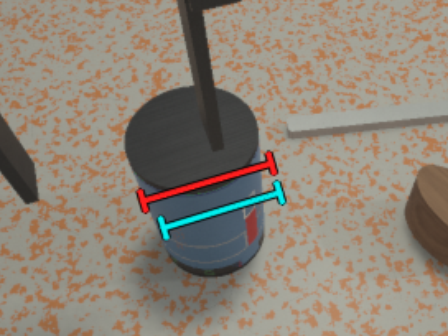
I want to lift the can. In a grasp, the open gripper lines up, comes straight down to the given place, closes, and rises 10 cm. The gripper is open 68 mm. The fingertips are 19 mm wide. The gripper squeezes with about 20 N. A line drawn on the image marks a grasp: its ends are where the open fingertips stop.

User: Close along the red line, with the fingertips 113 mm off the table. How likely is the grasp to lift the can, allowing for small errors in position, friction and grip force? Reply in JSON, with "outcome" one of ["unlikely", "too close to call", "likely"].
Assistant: {"outcome": "unlikely"}
